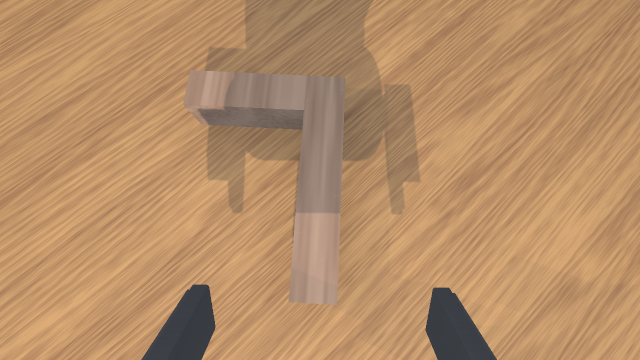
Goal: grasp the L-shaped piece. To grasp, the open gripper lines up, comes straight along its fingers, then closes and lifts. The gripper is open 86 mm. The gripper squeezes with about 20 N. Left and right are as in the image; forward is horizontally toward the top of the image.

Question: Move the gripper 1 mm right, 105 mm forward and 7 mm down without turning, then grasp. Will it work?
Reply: No.
